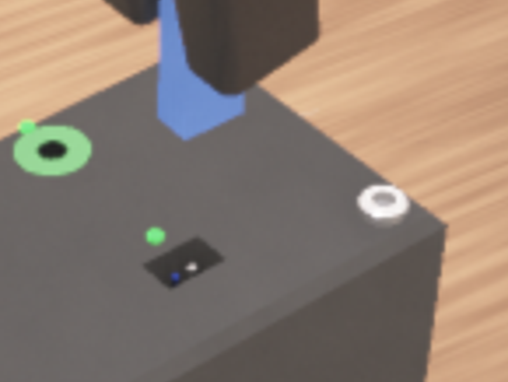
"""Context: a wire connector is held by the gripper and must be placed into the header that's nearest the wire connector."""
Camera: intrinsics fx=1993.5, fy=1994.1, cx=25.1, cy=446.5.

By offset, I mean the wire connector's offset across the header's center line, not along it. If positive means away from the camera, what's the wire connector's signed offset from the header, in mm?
+4 mm

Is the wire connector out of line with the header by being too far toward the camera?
No

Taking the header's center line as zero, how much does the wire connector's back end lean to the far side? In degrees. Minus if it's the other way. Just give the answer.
0
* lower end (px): (200, 117)
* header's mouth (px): (183, 262)
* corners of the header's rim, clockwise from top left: (141, 265), (197, 235), (226, 259), (169, 290)
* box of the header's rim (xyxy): [141, 235, 226, 290]
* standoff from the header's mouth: 18 mm
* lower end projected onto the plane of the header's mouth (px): (198, 241)
